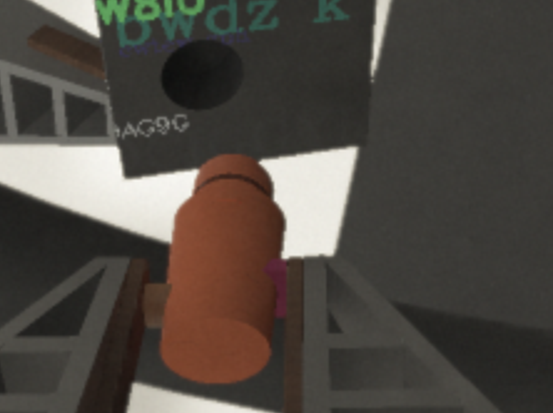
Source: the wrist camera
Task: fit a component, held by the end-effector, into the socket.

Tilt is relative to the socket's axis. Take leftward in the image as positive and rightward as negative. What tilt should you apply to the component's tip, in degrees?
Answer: 11°
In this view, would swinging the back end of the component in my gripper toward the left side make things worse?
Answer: Yes
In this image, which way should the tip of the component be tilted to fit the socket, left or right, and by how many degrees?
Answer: Left, 11 degrees
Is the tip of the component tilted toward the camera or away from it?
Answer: away
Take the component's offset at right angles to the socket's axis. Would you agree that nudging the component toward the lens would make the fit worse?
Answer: No
